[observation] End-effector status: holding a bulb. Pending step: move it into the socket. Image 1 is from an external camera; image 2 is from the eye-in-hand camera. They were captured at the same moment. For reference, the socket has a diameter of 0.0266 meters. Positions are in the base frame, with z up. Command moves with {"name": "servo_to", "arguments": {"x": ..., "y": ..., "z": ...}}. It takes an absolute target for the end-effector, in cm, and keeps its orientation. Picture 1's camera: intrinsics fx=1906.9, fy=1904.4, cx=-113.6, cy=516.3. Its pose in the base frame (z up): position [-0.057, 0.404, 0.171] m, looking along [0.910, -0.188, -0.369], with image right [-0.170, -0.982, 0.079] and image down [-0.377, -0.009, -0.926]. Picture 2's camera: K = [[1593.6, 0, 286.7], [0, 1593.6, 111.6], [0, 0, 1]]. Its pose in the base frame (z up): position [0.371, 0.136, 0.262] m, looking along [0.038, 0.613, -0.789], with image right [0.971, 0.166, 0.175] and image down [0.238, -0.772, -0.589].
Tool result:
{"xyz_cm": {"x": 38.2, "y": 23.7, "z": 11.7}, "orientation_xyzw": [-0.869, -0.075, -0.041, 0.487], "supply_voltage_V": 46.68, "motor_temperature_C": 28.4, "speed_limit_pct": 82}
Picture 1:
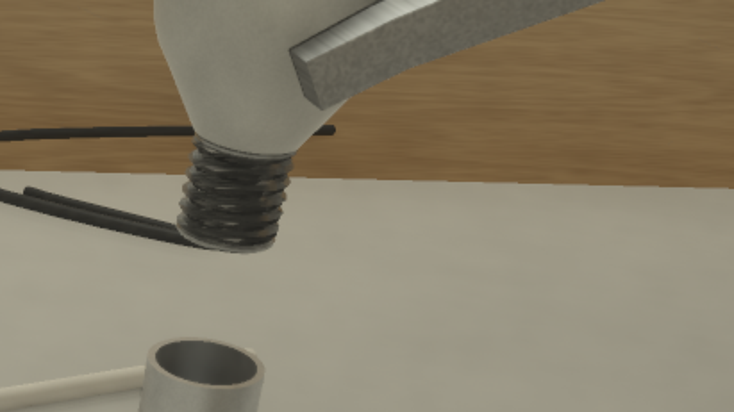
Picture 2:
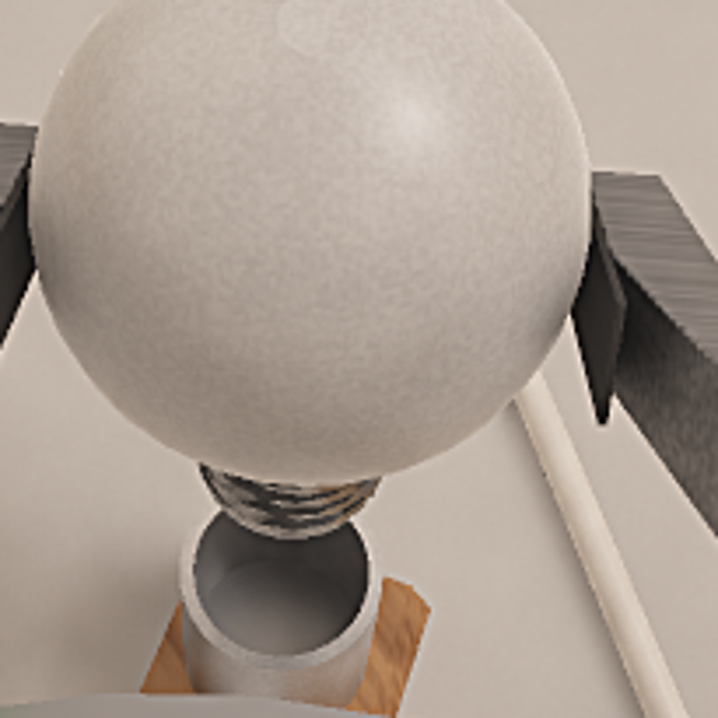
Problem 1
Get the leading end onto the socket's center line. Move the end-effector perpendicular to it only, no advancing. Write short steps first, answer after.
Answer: Now at {"x": 38.2, "y": 23.7, "z": 11.7}
Move by {"x": 0.0, "y": -0.1, "z": 0.0}
x: 38.2 + 0.0 = 38.2
y: 23.7 - 0.1 = 23.6
z: 11.7 + 0.0 = 11.7
Final answer: {"name": "servo_to", "arguments": {"x": 38.2, "y": 23.6, "z": 11.7}}

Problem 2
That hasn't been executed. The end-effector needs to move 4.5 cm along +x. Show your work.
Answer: Now at {"x": 38.2, "y": 23.7, "z": 11.7}
Move by {"x": 4.5, "y": 0.0, "z": 0.0}
x: 38.2 + 4.5 = 42.7
y: 23.7 + 0.0 = 23.7
z: 11.7 + 0.0 = 11.7
Final answer: {"name": "servo_to", "arguments": {"x": 42.7, "y": 23.7, "z": 11.7}}
